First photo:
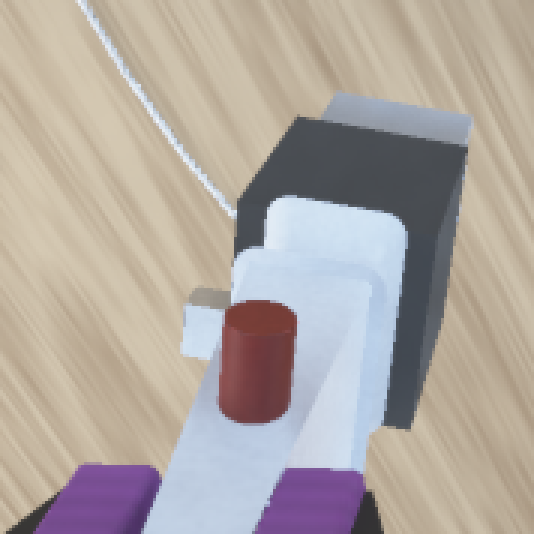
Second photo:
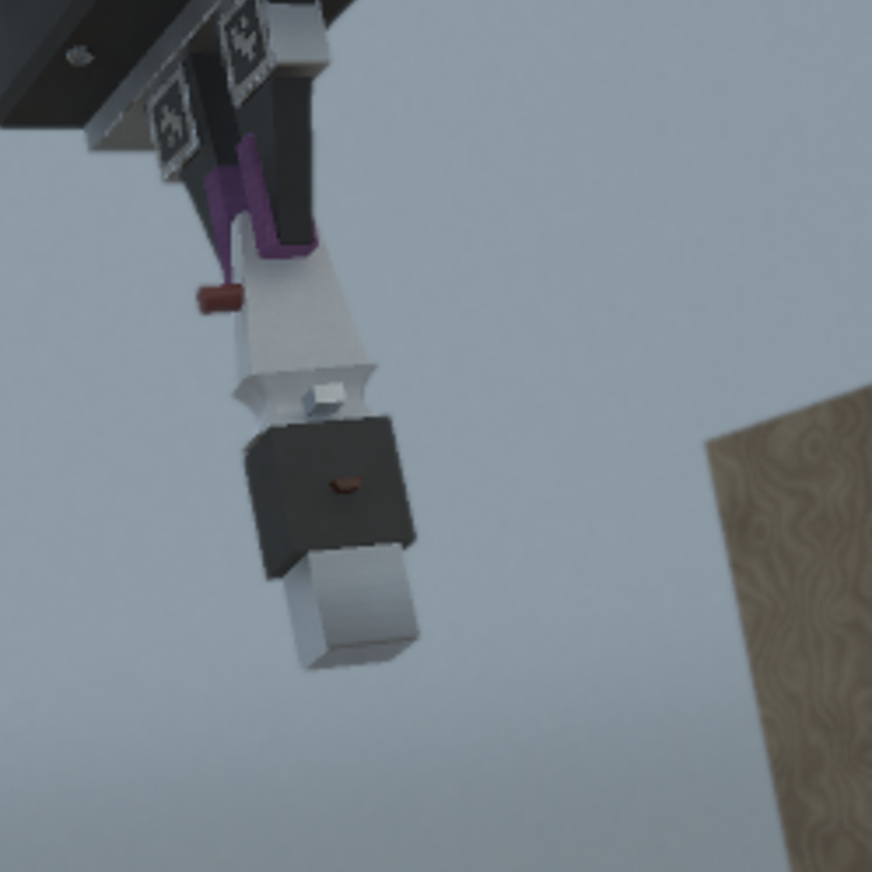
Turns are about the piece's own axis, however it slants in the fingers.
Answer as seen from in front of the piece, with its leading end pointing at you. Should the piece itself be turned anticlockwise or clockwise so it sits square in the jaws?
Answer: Clockwise
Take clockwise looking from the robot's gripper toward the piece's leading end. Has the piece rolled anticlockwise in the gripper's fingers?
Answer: No
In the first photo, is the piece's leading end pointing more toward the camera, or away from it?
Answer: Away
